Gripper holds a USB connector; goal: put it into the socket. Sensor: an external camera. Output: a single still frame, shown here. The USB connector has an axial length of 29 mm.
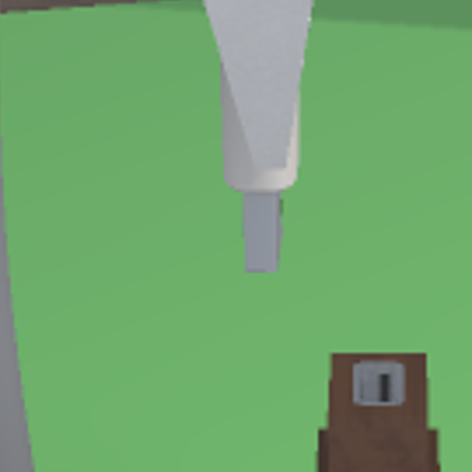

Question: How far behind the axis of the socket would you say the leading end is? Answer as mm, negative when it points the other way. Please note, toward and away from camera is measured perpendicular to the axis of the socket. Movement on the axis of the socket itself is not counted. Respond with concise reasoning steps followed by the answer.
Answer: Leading end at (264, 253), socket at (378, 383)
Gap along the axis ≈ 19.1 mm
Pushed straight in, it lands at (267, 381)
Its miss has a component of 3.3 px away from the viewer
Scale that way ≈ 2.86 px/mm
Offset = 3.3 / 2.86 = 1.2 mm
Final answer: 1.2
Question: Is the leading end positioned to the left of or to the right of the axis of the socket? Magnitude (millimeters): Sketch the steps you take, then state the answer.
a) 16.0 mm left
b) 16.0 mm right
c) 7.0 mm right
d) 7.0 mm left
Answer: Leading end at (264, 253), socket at (378, 383)
Gap along the axis ≈ 19.1 mm
Pushed straight in, it lands at (267, 381)
Its miss has a component of 111.2 px to the left
Scale that way ≈ 6.94 px/mm
Offset = 111.2 / 6.94 = 16.0 mm
Final answer: a
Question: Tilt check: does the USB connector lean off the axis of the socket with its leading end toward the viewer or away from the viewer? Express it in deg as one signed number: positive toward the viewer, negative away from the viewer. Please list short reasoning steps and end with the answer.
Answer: If it were straight, the USB connector would be seen about 69° from end-on
It's seen about 64° from end-on
Its upper end leans 69 - 64 = 5° toward the viewer, so its leading end points away from the viewer
Final answer: -5
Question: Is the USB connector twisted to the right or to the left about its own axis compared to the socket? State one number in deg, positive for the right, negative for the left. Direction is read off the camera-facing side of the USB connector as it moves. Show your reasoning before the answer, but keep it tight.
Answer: Across its leading end, its midline runs from (247, 253) to (280, 254)
Matched to the socket, that would run from (247, 253) to (280, 253)
So it's rolled about 1° to the left
Final answer: -1
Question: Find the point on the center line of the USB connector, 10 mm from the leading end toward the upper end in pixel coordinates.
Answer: (262, 186)
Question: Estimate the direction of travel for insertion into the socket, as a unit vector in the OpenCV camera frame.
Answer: [0.02, 0.82, 0.57]
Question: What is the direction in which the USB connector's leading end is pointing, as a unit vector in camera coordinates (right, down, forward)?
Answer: [0.02, 0.77, 0.64]
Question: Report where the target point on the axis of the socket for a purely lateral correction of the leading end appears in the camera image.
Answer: (379, 255)
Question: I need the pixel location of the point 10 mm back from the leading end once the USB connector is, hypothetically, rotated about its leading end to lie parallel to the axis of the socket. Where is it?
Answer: (262, 183)
